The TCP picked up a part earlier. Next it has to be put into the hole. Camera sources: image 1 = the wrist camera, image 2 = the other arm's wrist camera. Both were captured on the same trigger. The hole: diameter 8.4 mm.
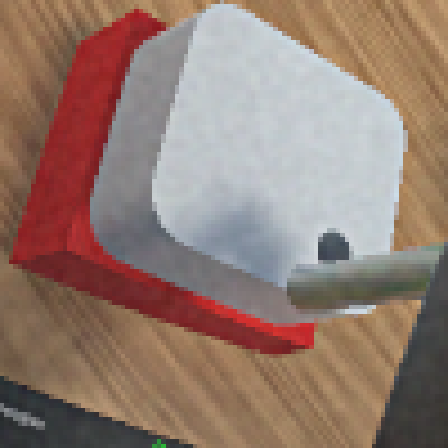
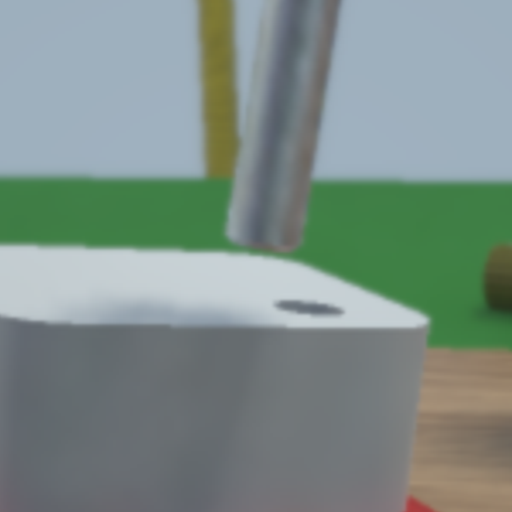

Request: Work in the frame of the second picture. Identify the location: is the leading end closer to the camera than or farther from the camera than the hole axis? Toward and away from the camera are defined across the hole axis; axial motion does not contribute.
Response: Closer

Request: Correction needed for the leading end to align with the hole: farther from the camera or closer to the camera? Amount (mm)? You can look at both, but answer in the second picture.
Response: 17.1 mm farther

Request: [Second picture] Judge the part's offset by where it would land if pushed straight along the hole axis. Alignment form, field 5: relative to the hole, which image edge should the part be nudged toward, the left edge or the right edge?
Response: Right edge

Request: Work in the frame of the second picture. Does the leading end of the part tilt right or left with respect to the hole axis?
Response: Left

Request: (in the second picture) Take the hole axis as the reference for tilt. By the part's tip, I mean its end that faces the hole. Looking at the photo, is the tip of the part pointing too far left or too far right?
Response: It's pointing too far left.
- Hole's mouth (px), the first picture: (334, 252)
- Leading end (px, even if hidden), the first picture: (301, 289)
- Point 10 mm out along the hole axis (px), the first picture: (371, 244)
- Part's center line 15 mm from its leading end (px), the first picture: (365, 281)
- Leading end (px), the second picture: (262, 246)
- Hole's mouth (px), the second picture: (309, 308)
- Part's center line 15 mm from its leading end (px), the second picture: (285, 101)
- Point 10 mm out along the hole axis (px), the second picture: (318, 221)
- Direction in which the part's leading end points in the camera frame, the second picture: [-0.16, 0.97, 0.16]
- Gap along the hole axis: 9.0 mm
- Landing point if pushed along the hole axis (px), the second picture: (253, 331)
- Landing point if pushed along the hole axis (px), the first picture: (268, 295)
